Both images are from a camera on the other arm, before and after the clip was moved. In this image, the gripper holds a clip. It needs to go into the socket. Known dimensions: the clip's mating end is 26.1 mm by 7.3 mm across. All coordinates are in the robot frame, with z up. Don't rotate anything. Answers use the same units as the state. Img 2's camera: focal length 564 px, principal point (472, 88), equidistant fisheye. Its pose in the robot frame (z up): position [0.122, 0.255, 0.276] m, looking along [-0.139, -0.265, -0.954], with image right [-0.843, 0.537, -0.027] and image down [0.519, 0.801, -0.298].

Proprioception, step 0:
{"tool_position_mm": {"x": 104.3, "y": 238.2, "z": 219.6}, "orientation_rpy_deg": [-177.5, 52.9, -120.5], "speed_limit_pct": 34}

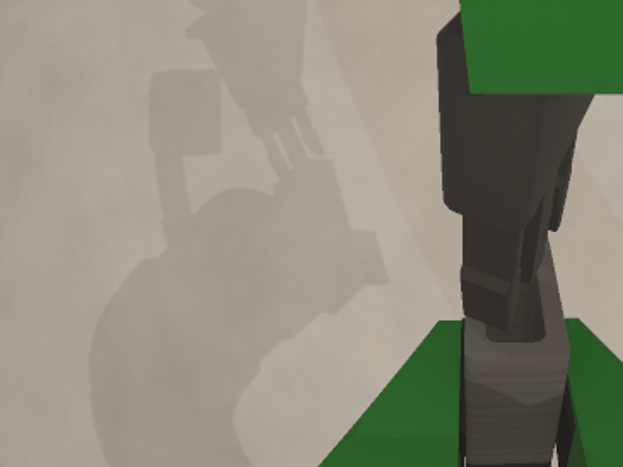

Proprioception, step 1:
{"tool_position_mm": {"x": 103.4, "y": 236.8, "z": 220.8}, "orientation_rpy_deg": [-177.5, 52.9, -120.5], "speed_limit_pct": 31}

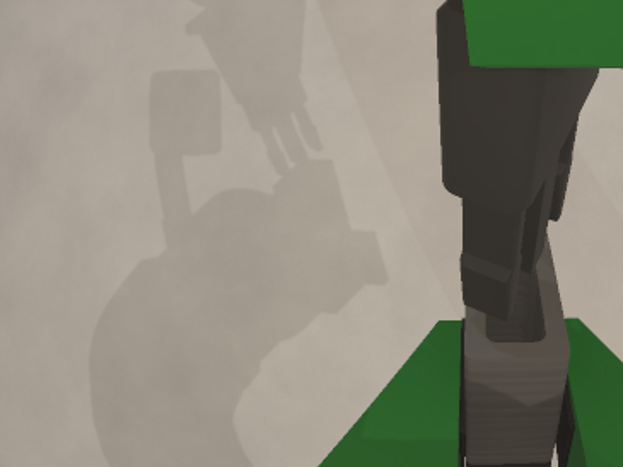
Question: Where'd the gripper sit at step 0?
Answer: {"x": 104.3, "y": 238.2, "z": 219.6}
